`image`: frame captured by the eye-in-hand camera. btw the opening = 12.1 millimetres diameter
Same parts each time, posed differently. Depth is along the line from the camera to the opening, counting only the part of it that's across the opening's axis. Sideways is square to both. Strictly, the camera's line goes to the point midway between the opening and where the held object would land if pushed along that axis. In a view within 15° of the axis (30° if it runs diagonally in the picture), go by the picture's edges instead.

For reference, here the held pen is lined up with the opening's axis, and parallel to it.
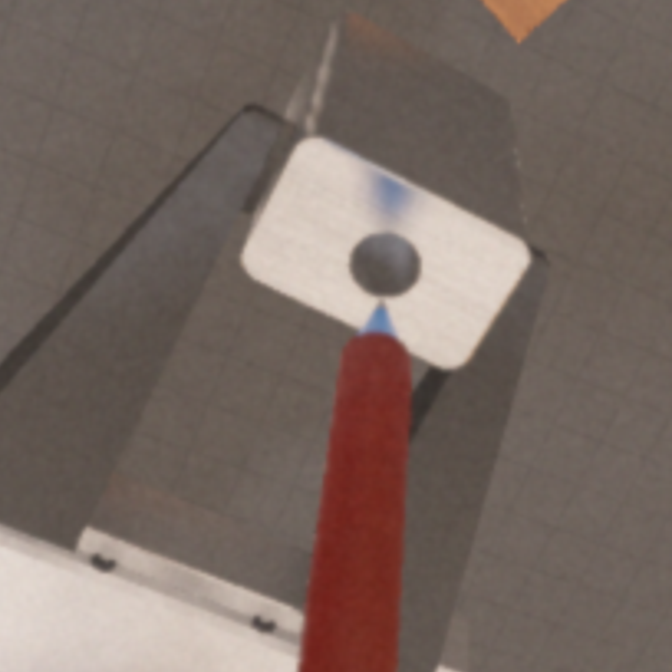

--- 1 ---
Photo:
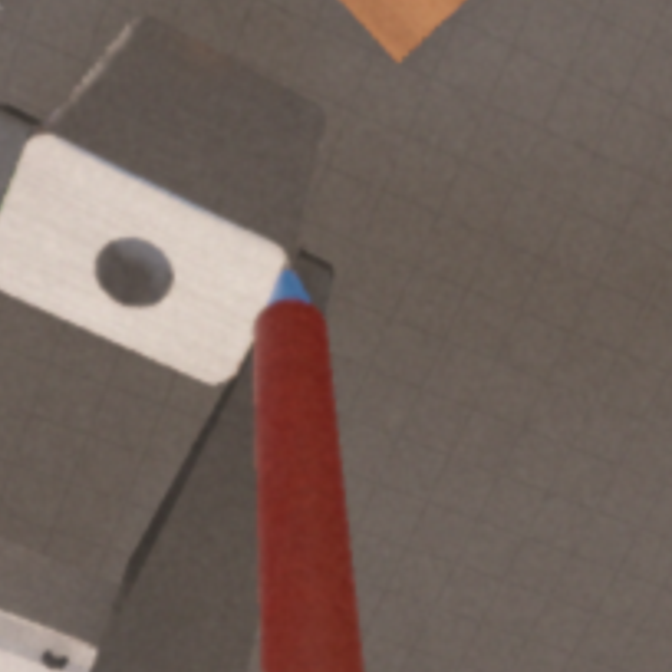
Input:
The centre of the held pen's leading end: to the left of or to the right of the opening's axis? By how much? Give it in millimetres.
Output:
right, 20.3 mm
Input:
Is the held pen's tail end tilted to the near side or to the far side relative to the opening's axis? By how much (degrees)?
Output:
far side, 2 degrees
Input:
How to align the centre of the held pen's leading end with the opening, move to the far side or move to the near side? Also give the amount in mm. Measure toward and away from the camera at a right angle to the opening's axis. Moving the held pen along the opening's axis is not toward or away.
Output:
far side, 12.6 mm
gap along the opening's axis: 3.5 mm

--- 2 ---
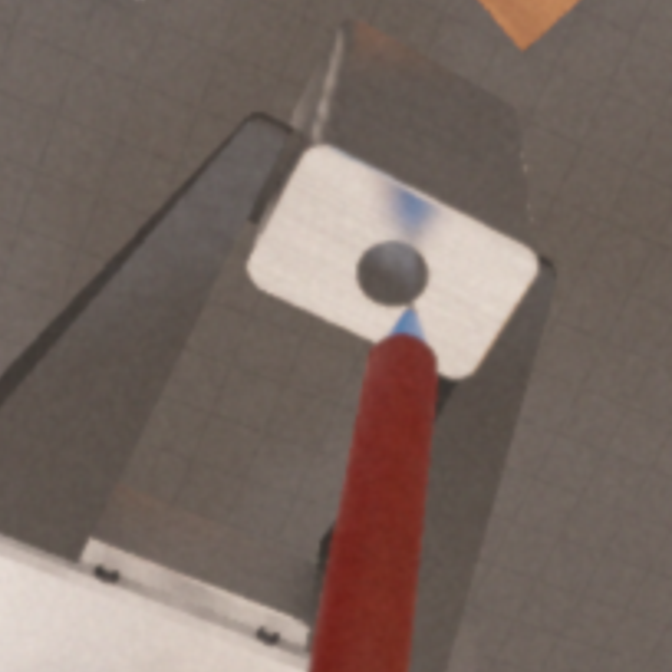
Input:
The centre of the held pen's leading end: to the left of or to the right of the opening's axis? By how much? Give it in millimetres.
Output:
right, 3.4 mm
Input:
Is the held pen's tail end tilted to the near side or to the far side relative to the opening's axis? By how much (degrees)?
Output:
0 degrees
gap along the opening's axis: 10.9 mm
